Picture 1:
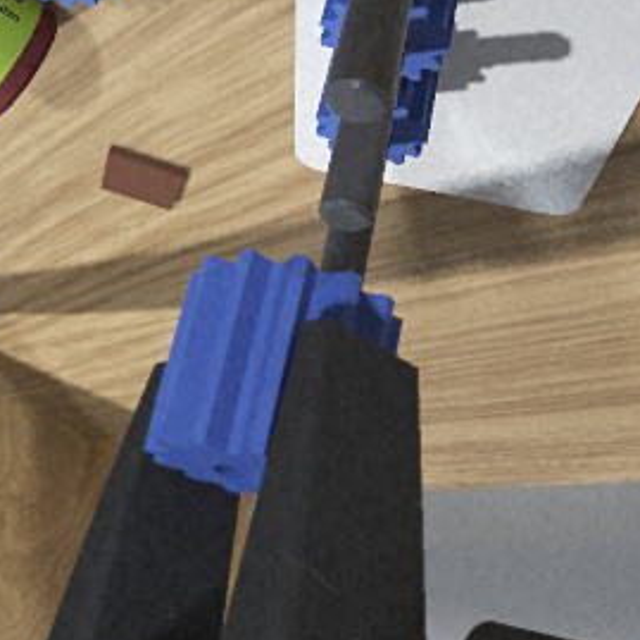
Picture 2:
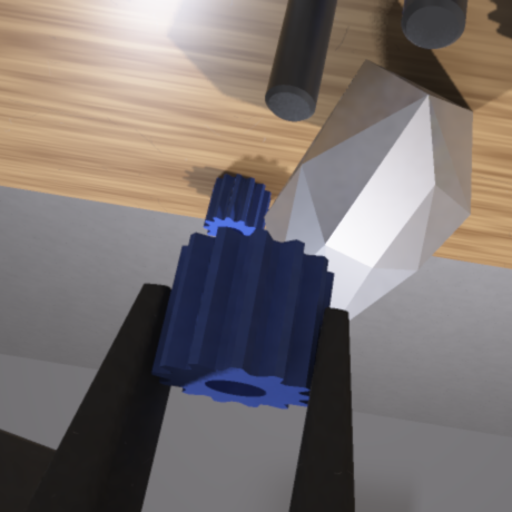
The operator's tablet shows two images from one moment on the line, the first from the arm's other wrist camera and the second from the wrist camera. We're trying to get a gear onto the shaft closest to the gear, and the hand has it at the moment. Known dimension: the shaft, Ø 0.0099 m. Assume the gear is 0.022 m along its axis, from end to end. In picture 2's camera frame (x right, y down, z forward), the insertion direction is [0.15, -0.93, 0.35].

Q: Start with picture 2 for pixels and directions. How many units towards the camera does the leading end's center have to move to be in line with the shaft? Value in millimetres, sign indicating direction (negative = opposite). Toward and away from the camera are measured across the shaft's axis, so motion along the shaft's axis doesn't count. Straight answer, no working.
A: 2.3
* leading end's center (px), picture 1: (296, 302)
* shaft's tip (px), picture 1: (356, 106)
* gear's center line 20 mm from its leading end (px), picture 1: (260, 457)
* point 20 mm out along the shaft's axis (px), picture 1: (329, 224)
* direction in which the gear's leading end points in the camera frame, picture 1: [0.17, -0.93, 0.33]
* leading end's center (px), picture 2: (258, 265)
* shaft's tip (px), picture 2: (289, 107)
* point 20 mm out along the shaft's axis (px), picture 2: (269, 196)
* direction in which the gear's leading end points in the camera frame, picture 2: [0.12, -0.93, 0.35]
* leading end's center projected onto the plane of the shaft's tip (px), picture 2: (291, 116)
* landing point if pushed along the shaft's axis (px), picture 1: (343, 97)

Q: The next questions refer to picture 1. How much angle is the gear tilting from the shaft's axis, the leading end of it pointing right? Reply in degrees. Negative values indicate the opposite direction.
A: 1

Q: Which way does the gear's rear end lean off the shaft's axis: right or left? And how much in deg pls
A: left, 1 degree
